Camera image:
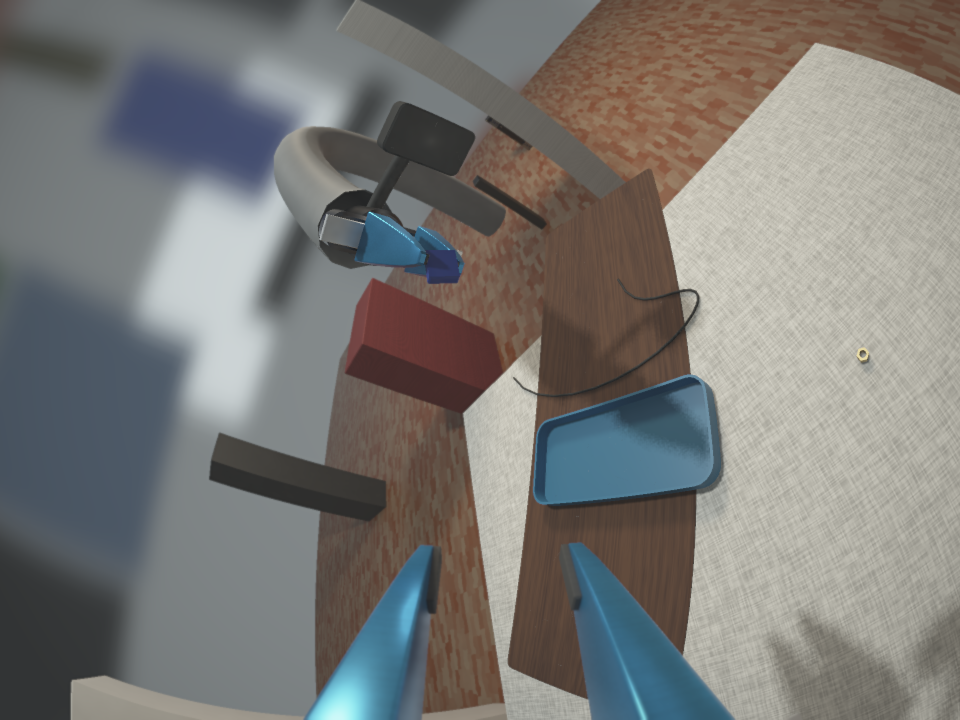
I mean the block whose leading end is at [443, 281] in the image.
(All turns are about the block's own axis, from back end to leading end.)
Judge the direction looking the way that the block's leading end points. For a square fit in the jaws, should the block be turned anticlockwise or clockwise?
Anticlockwise
